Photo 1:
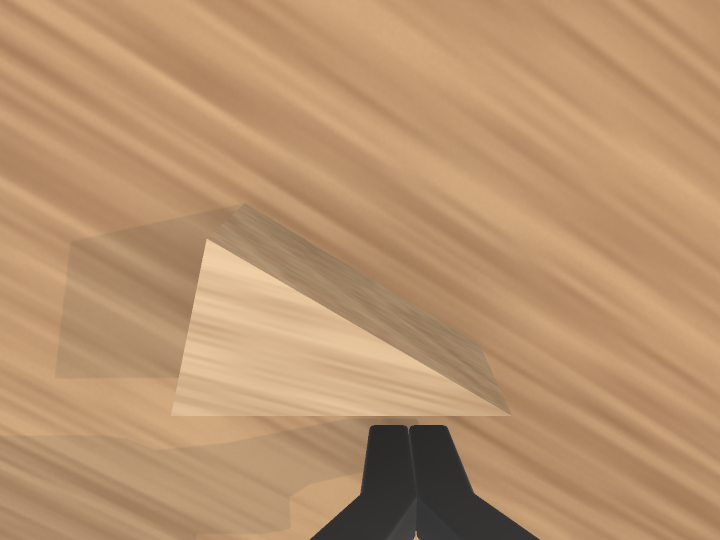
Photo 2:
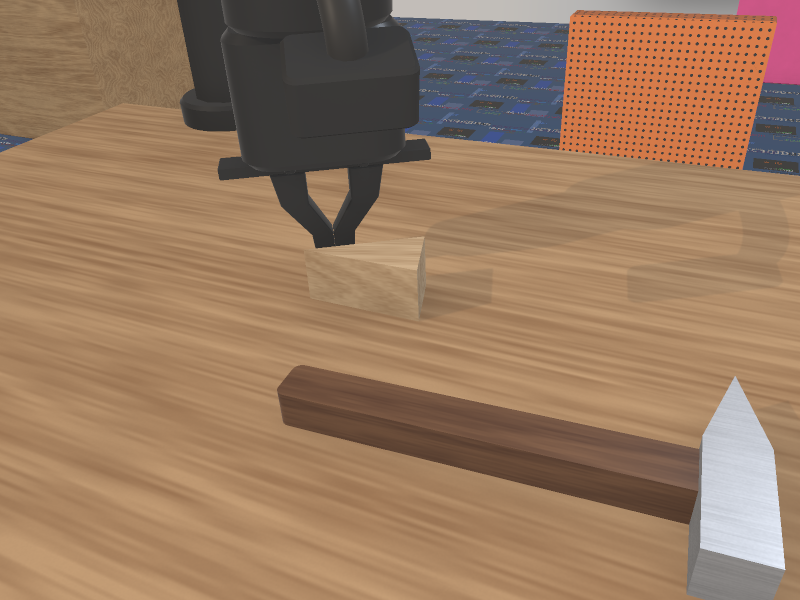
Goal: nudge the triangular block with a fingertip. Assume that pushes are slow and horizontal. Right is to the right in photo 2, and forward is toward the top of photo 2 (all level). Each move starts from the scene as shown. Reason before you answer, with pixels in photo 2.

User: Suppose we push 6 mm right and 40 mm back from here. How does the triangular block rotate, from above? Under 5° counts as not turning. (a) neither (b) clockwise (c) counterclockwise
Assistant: Center of mass: [382, 276]
Path: [337, 263] to [342, 304]
Looking along the push, its line passes 21 mm right of the center of mass.
Pushing on the right turns it counterclockwise.
Answer: c

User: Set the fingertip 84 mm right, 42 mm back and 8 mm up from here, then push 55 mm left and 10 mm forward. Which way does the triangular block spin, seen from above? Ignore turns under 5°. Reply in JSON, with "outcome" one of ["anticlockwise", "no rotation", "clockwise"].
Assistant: Center of mass: [382, 276]
Path: [508, 286] to [390, 279]
The line of the push goes through the center of mass.
That leaves almost no lever to turn it.
Answer: {"outcome": "no rotation"}
